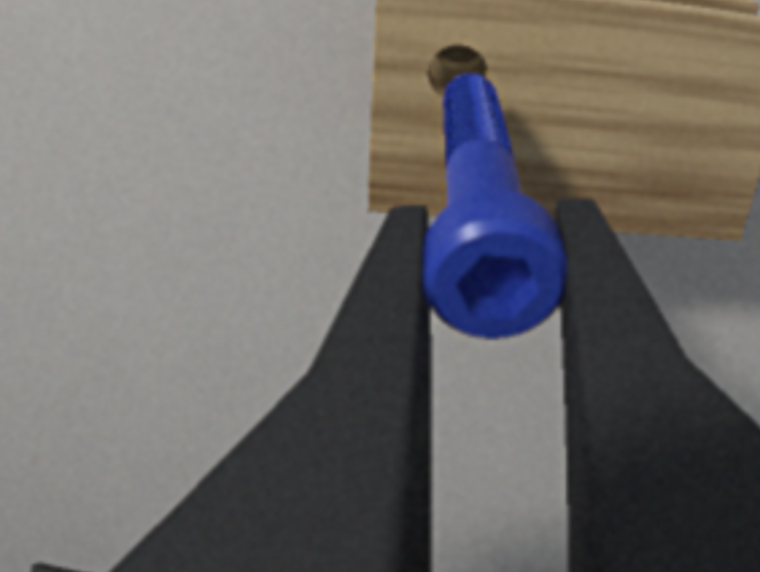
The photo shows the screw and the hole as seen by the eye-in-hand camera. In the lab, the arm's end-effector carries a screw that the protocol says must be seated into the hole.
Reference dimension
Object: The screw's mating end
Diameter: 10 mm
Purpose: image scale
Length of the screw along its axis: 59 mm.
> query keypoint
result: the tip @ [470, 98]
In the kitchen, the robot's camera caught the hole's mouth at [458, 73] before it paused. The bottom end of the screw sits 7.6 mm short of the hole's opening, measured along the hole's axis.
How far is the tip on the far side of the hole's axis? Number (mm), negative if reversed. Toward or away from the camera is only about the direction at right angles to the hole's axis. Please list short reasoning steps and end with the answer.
Tip at [470, 98], hole at [458, 73]
Gap along the axis ≈ 7.6 mm
Pushed straight in, it lands at [470, 85]
Its miss has a component of 10.9 px away from the camera
Scale that way ≈ 5.06 px/mm
Offset = 10.9 / 5.06 = 2.2 mm
So: 2.2
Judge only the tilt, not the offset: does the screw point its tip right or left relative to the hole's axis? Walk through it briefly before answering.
Tip at [470, 98]
50 mm back along its center line: [491, 245]
If it were straight, that would be at [468, 248]
The difference has a component of 22.8 px right
At about 8.68 px/mm, that's 22.8 / 8.68 = 2.6 mm
Its back end leans asin(2.6 / 50) = 3° that way, so its tip points left
So: Left
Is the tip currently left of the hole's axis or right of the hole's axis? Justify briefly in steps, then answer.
Tip at [470, 98], hole at [458, 73]
Gap along the axis ≈ 7.6 mm
Pushed straight in, it lands at [470, 85]
Its miss has a component of 12.4 px right
Scale that way ≈ 5.34 px/mm
Offset = 12.4 / 5.34 = 2.3 mm
So: Right
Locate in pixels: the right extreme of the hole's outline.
[488, 74]
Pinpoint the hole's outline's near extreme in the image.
[458, 44]
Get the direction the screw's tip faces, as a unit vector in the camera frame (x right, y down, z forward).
[0.03, -0.42, 0.91]
